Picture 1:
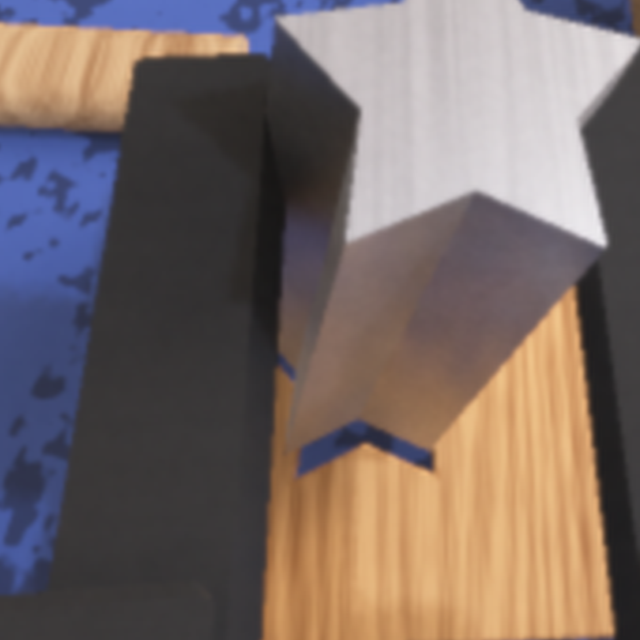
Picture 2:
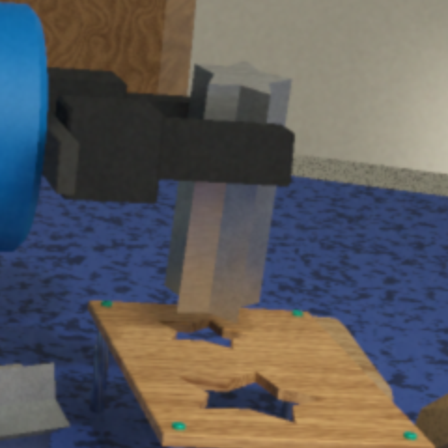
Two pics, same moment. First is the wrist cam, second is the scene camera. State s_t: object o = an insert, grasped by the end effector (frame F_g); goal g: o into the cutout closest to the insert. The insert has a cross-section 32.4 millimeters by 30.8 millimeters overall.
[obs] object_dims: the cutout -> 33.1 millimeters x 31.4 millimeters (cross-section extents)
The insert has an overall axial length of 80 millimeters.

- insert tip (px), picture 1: [358, 349]
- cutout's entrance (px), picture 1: [366, 375]
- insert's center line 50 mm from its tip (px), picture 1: [413, 219]
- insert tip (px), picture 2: [210, 300]
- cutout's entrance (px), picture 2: [204, 331]
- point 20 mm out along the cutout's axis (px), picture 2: [210, 272]
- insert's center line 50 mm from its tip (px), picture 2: [230, 161]
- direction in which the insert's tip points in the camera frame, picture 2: [-0.12, 0.97, 0.19]
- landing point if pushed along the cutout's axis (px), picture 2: [207, 331]
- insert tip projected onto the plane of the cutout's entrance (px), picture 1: [363, 368]
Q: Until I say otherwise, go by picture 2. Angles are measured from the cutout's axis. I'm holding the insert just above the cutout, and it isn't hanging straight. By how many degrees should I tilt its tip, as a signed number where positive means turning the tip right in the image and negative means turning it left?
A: 2°
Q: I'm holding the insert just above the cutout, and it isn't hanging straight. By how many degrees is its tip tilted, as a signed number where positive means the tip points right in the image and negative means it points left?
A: -2°
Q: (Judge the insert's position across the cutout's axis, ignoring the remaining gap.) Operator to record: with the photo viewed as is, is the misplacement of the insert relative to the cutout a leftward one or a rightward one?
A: Rightward
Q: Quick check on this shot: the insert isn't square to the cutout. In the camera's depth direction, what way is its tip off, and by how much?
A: Away from the camera, 10°
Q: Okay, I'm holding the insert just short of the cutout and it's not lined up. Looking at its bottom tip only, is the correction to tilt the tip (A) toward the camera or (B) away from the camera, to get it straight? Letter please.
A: A
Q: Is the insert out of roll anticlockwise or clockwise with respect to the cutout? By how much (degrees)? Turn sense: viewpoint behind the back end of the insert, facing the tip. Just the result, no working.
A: anticlockwise, 1°
